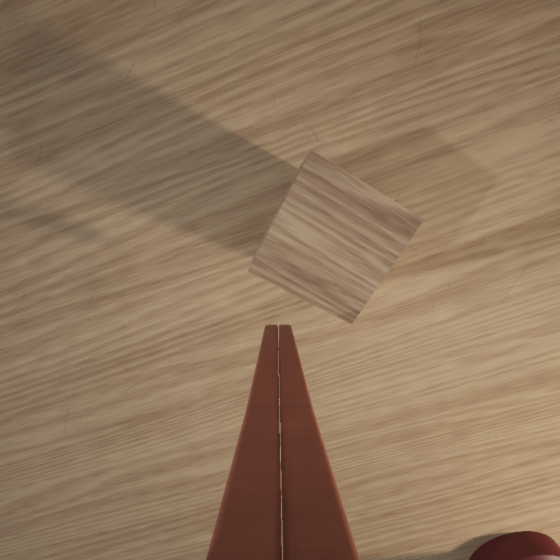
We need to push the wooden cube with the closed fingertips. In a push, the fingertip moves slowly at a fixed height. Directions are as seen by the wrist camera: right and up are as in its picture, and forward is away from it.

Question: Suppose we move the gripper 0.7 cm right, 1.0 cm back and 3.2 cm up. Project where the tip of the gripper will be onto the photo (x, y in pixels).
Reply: [292, 263]

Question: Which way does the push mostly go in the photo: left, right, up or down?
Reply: up

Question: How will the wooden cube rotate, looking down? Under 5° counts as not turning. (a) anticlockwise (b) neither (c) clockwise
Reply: c

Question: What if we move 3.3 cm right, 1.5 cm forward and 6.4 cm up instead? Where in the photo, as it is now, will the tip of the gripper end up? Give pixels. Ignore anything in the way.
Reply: [338, 207]
